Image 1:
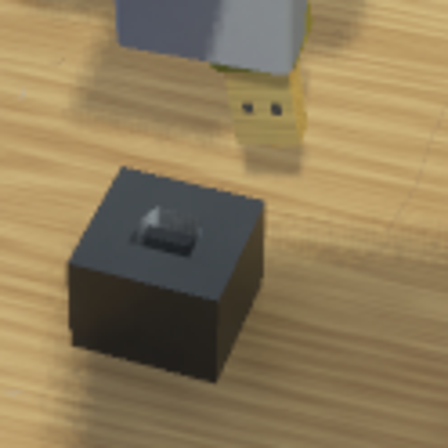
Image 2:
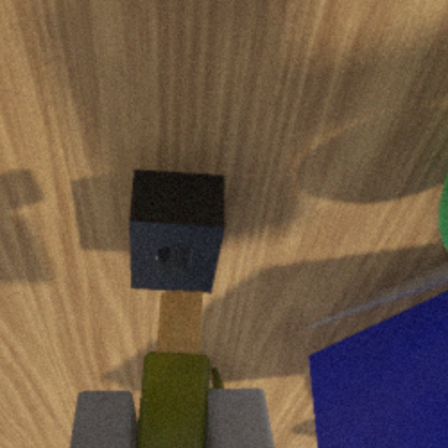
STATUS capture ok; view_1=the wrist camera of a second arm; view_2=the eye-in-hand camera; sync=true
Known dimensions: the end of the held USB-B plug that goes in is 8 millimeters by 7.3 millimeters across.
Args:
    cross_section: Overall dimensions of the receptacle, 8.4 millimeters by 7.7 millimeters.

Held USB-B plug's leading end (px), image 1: (275, 128)
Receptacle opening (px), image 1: (168, 231)
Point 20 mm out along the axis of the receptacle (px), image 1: (168, 115)
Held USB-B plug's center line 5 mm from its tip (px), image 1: (270, 95)
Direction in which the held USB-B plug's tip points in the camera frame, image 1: [0.16, 0.80, 0.58]
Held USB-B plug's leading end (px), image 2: (181, 301)
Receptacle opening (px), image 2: (174, 260)
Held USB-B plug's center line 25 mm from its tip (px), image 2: (172, 435)
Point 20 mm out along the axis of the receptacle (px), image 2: (171, 333)
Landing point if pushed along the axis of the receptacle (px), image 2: (184, 208)
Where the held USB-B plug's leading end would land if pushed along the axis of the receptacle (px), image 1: (269, 263)

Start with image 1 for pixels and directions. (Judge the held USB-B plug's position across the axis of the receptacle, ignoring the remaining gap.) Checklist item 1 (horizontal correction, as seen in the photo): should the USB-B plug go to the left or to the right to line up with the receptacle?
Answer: Left

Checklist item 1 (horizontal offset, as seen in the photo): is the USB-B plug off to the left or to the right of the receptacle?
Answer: Right

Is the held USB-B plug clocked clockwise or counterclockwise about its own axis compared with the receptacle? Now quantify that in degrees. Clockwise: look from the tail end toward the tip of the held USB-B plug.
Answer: Counterclockwise, 4 degrees

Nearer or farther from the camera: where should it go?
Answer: farther

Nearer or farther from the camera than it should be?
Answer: nearer

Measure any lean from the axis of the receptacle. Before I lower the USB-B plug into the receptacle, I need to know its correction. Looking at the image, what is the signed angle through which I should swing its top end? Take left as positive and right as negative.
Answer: -10°

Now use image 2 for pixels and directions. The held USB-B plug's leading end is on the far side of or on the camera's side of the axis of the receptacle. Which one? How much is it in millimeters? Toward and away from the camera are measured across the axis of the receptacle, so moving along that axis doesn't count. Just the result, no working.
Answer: Camera's side, 14.4 mm

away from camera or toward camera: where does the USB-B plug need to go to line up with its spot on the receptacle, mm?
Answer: away from camera, 14.4 mm

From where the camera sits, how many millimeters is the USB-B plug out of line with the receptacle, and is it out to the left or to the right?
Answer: 1.9 mm, to the right

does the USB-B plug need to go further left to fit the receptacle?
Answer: yes
